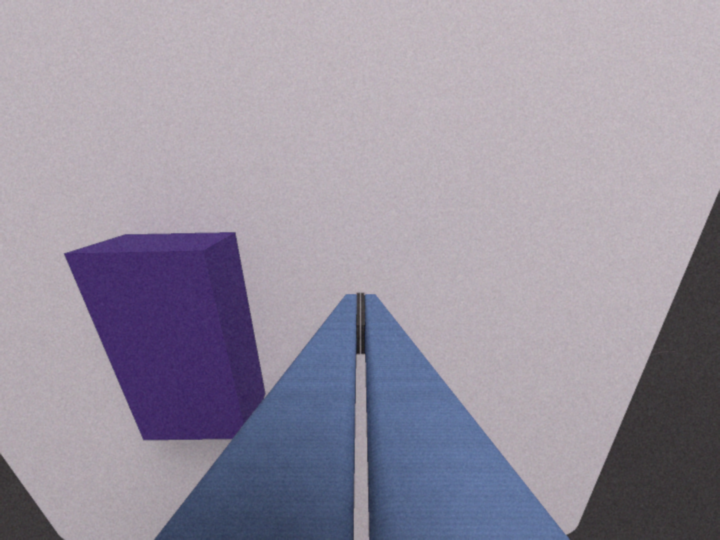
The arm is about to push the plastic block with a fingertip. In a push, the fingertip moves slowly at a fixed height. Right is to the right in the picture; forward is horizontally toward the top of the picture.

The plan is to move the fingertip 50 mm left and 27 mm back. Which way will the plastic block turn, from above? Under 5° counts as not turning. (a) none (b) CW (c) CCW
b

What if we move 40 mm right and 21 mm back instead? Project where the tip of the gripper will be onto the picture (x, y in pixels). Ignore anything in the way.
(475, 359)

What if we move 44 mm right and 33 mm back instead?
(480, 385)

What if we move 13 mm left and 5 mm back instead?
(320, 319)

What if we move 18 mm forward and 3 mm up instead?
(360, 256)
